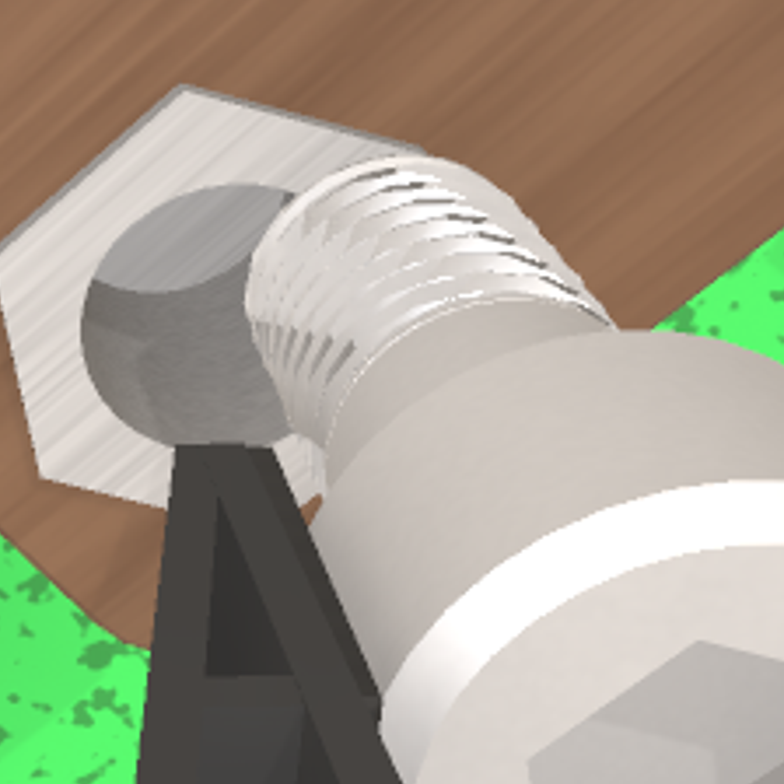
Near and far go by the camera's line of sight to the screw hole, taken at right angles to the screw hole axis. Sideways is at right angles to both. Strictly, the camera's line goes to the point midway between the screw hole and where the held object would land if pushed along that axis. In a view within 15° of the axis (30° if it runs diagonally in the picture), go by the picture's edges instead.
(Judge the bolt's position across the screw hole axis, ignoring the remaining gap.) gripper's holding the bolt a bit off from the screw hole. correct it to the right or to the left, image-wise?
to the left
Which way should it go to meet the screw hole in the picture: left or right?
Left
